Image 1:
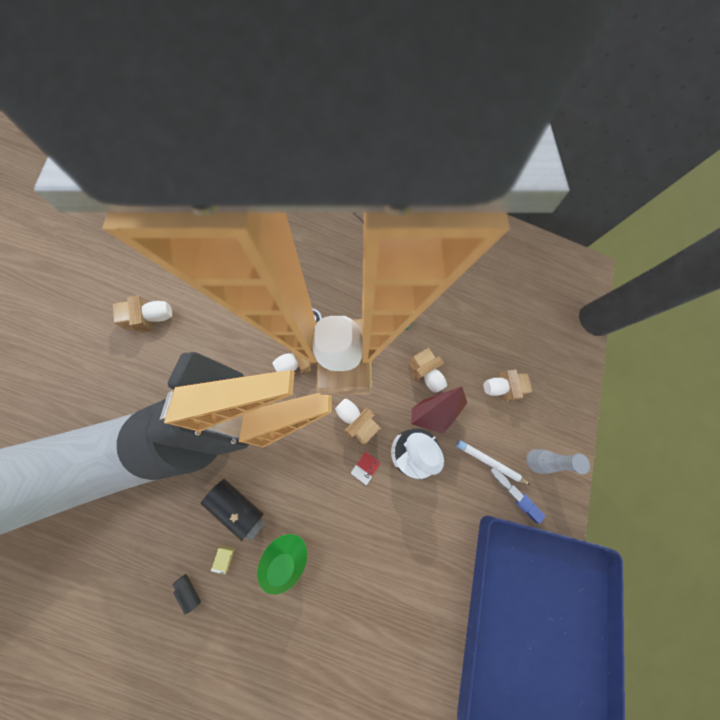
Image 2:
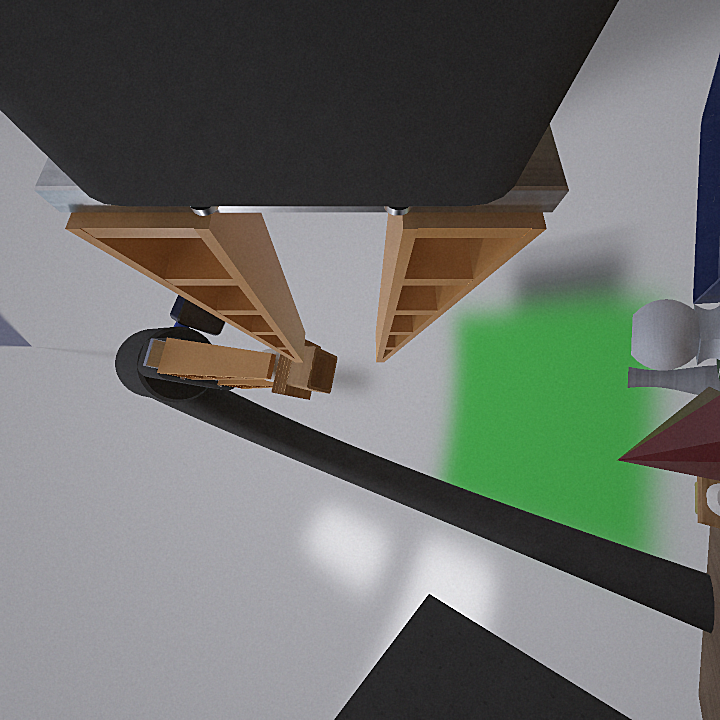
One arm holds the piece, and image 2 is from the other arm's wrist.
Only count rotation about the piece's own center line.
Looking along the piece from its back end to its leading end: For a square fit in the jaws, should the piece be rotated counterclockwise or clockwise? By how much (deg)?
0 deg
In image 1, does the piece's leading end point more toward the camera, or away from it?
Away
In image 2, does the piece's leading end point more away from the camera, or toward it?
Toward
